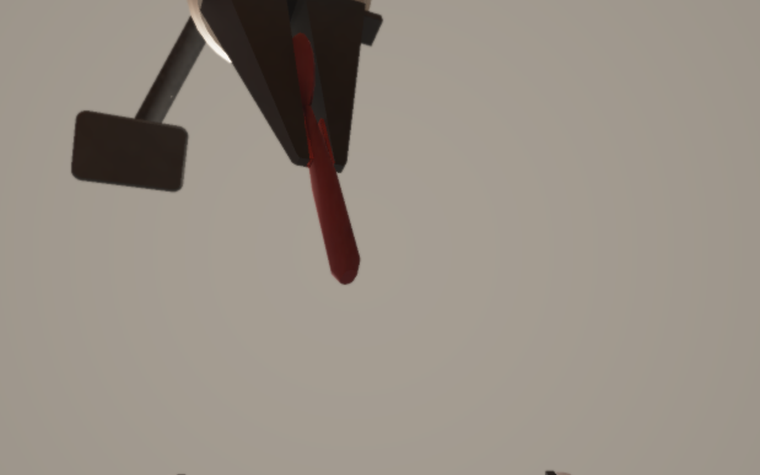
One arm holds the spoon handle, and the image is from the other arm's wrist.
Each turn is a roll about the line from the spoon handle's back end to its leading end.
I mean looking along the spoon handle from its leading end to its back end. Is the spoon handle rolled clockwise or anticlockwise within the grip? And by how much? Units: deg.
0 deg

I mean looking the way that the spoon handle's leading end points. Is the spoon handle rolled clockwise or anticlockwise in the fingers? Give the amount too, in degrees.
0 deg

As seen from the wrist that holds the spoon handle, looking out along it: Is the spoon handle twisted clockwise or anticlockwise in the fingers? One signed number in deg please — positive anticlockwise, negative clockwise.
0

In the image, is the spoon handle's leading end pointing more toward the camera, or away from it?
toward
